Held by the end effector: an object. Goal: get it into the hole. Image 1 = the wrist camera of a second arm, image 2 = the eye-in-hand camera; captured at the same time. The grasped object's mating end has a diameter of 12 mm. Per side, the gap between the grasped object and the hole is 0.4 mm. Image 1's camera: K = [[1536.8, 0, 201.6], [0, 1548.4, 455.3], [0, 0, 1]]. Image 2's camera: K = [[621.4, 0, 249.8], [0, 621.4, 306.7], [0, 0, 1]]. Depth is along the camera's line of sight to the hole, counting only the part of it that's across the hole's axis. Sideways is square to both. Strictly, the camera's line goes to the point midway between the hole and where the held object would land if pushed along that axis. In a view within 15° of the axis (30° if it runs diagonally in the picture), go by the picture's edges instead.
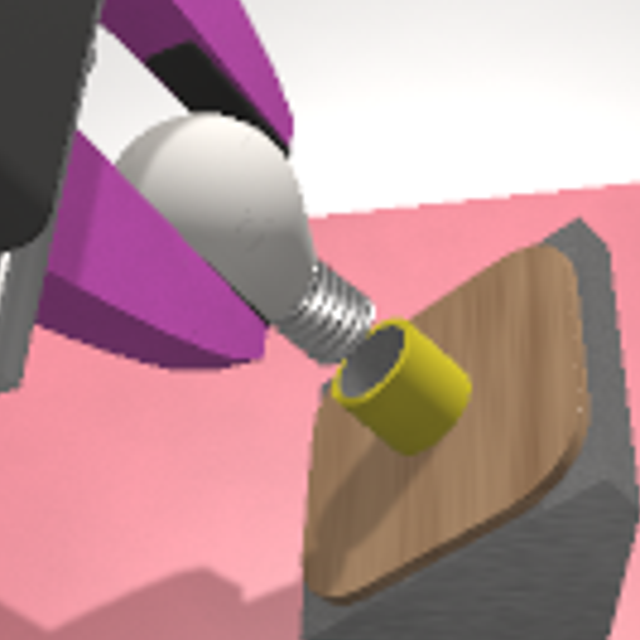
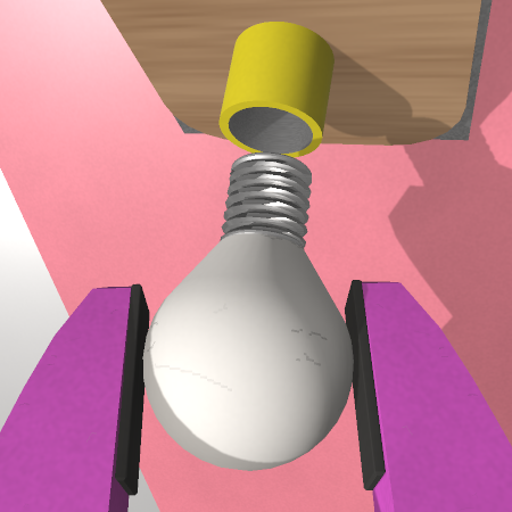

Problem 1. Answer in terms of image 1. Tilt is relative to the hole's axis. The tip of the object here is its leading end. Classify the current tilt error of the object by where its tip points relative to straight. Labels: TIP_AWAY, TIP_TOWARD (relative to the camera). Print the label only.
TIP_AWAY

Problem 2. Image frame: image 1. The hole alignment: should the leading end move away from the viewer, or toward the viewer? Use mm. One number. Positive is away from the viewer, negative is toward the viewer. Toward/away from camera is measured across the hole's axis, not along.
+2.5

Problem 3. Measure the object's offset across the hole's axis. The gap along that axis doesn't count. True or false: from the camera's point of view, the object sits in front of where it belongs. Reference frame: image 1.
True
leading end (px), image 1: (345, 333)
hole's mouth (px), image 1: (371, 361)
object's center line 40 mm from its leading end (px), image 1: (133, 165)
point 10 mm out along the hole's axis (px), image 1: (325, 320)
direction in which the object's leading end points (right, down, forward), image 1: [0.73, 0.51, 0.45]
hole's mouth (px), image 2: (270, 131)
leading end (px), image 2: (271, 171)
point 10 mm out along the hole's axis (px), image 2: (259, 192)
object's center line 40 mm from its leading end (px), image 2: (236, 457)
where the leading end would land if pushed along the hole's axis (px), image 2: (279, 125)
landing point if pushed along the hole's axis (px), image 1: (380, 363)

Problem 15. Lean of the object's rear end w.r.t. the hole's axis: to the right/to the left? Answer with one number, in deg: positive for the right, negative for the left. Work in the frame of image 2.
+3

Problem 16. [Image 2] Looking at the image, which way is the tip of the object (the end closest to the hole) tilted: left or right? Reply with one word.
left
